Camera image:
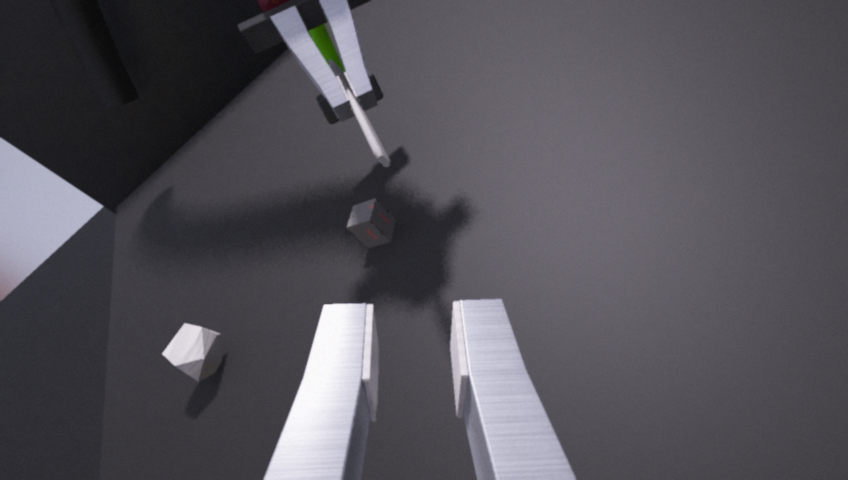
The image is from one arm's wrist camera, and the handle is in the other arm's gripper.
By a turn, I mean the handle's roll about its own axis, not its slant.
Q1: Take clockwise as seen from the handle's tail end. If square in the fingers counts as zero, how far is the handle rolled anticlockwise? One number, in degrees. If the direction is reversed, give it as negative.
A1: -13
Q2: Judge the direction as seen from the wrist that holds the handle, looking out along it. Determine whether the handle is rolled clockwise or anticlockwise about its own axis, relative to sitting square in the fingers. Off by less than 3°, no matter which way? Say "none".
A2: Clockwise
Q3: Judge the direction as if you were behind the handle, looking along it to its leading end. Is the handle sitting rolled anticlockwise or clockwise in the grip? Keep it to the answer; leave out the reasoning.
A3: Clockwise
